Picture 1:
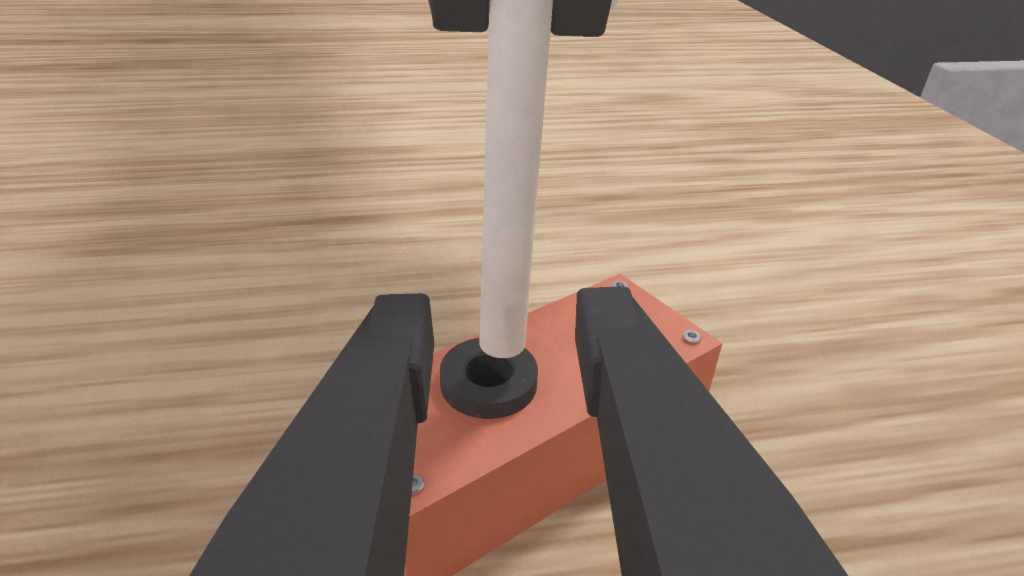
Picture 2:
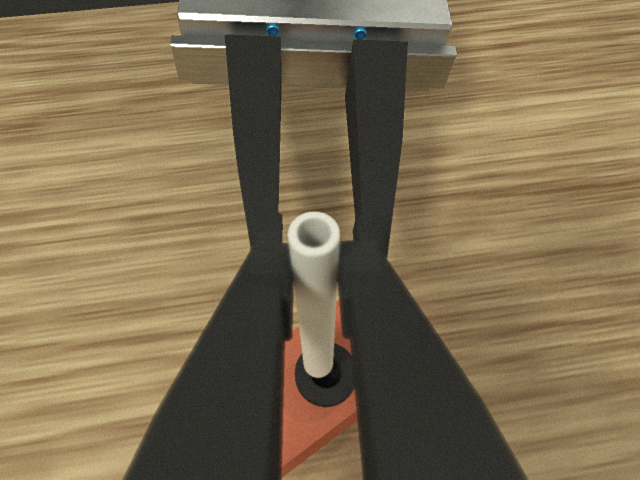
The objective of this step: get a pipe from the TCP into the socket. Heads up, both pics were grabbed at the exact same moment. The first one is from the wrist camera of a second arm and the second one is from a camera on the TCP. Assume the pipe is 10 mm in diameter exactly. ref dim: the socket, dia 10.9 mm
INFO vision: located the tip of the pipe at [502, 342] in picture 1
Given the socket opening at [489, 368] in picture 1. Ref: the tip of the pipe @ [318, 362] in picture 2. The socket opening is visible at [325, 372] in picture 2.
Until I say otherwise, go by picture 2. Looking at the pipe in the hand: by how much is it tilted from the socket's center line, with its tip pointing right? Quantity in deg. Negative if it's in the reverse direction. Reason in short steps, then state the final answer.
Tip at [318, 362]
50 mm back along its center line: [316, 306]
If it were straight, that would be at [320, 306]
The difference has a component of 3.8 px left
At about 3.91 px/mm, that's 3.8 / 3.91 = 1.0 mm
Its top leans asin(1.0 / 50) = 1° that way, so its tip points right
Answer: 1

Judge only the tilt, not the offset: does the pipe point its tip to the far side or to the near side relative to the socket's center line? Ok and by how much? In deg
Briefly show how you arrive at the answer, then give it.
Tip at [318, 362]
50 mm back along its center line: [316, 306]
If it were straight, that would be at [320, 306]
The difference has a component of 0.2 px to the near side
At about 3.65 px/mm, that's 0.2 / 3.65 = 0.1 mm
Its top leans asin(0.1 / 50) = 0° that way
Answer: 0°

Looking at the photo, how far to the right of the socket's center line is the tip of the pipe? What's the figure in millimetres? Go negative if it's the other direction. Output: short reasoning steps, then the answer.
Tip at [318, 362], socket at [325, 372]
Gap along the axis ≈ 8.3 mm
Pushed straight in, it lands at [318, 369]
Its miss has a component of 8.1 px left
Scale that way ≈ 2.82 px/mm
Offset = 8.1 / 2.82 = 2.9 mm
Answer: -2.9
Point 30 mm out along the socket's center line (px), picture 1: [490, 256]
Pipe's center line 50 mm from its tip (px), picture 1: [514, 123]
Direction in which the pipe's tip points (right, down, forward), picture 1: [-0.05, 0.81, 0.58]
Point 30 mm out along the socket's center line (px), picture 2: [328, 345]
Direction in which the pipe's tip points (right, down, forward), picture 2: [0.00, 0.50, 0.87]
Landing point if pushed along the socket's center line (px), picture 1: [501, 371]

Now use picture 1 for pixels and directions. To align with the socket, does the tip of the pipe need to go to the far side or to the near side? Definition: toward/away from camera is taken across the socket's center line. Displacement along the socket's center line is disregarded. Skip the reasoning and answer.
Far side

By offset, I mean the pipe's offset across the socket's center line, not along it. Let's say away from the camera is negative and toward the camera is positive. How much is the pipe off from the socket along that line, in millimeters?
+0.9 mm
